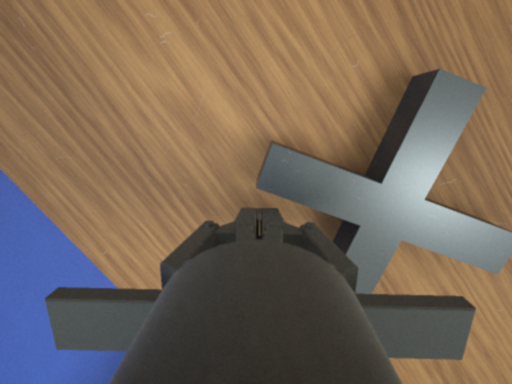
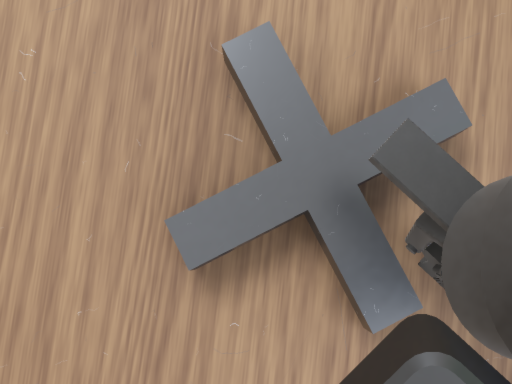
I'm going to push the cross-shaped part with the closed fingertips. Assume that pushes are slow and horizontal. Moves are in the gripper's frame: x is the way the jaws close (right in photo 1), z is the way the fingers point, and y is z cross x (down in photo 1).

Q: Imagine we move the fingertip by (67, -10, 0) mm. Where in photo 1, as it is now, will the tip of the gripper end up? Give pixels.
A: (384, 208)

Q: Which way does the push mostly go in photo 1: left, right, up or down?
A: right

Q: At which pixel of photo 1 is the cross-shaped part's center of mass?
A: (382, 206)

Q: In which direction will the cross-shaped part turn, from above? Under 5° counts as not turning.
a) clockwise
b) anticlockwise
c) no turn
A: c

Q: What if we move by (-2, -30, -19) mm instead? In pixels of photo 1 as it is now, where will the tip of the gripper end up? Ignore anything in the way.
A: (256, 176)

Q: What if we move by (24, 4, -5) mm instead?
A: (303, 235)
